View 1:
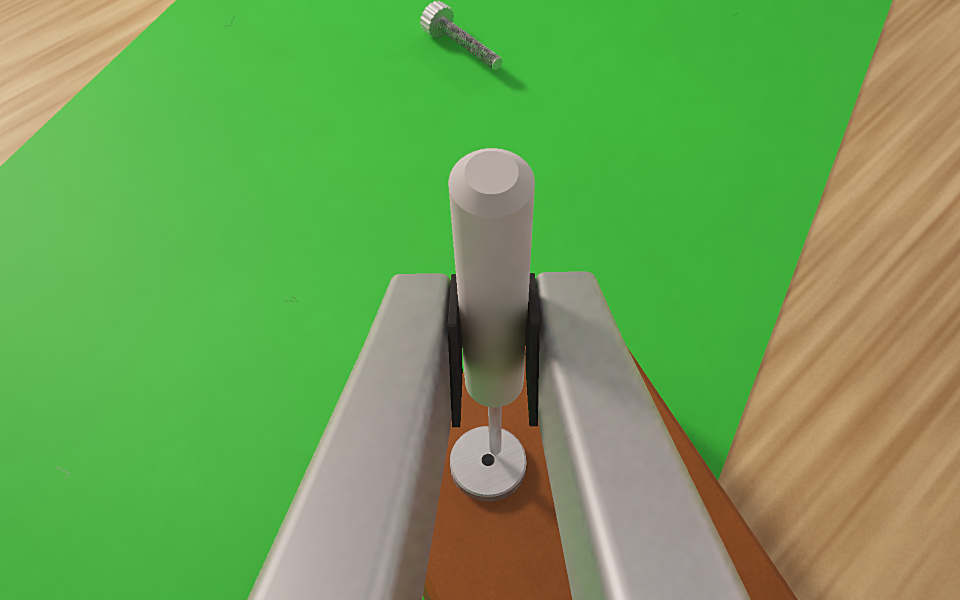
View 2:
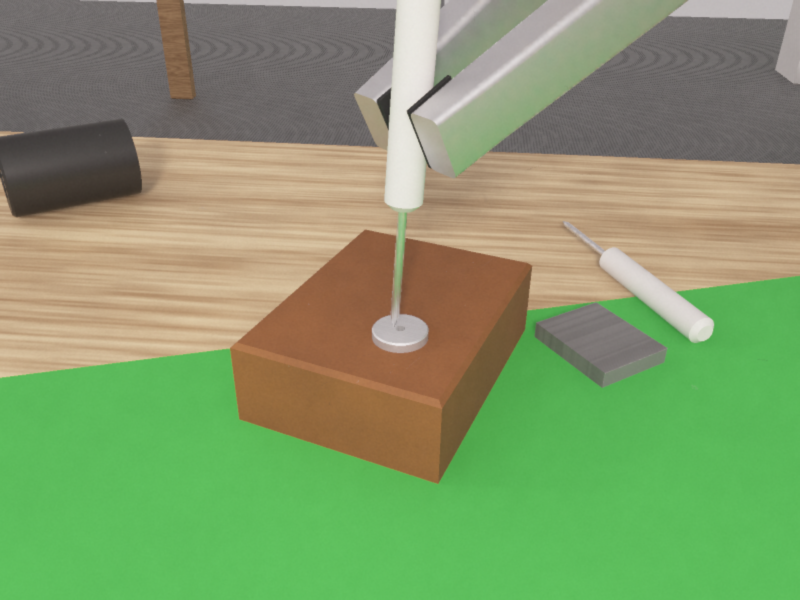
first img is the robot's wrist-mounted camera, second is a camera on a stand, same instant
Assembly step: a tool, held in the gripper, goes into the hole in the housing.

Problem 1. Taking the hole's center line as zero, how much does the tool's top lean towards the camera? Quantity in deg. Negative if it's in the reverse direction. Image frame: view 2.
-3
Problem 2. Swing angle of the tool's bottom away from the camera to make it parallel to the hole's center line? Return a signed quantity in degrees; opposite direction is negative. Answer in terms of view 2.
3
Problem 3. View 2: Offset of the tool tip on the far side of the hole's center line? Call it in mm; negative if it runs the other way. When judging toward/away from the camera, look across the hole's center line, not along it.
0.6
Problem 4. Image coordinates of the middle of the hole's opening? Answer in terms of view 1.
x=488, y=459
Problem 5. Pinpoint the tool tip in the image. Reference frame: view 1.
x=495, y=455
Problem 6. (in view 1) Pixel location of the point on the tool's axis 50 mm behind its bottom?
x=494, y=355
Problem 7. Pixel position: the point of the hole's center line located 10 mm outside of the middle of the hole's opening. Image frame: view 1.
x=487, y=440
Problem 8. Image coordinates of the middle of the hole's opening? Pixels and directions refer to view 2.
x=400, y=328
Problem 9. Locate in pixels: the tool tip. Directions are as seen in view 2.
x=394, y=326
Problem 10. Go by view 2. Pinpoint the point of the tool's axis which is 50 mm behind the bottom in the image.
x=406, y=164
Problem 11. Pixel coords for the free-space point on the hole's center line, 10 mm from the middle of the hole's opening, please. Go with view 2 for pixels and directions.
x=400, y=299
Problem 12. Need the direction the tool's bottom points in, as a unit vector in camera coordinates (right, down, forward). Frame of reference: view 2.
[-0.07, 0.88, 0.47]
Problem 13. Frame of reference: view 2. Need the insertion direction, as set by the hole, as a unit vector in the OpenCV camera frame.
[-0.01, 0.86, 0.51]
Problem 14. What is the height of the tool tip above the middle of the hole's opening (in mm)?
0.2 mm
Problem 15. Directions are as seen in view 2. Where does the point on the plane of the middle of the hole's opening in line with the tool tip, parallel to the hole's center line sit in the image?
x=394, y=327
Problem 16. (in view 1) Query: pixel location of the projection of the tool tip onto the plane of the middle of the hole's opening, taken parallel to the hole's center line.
x=495, y=455
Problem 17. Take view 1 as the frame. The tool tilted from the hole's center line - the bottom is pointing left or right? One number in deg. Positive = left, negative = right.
0
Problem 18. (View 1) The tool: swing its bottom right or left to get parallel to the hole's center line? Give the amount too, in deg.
0°
